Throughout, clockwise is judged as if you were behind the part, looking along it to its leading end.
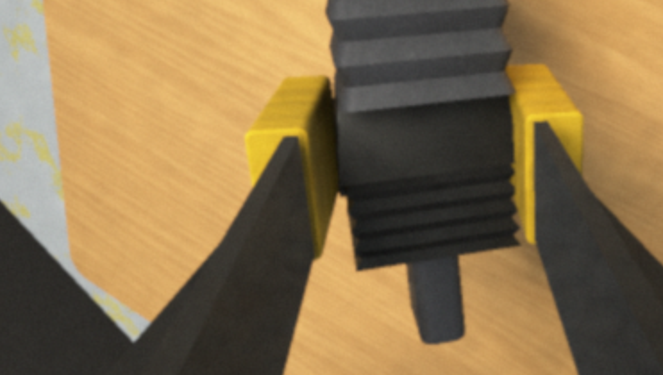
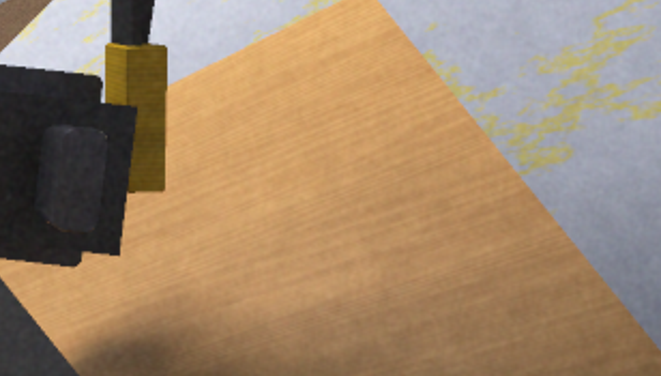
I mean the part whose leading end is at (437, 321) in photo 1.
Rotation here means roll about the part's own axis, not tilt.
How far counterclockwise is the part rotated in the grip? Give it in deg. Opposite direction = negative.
8
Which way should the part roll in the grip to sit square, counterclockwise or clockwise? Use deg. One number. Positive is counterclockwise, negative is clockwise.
-8
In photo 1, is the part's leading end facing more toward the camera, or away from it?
Away
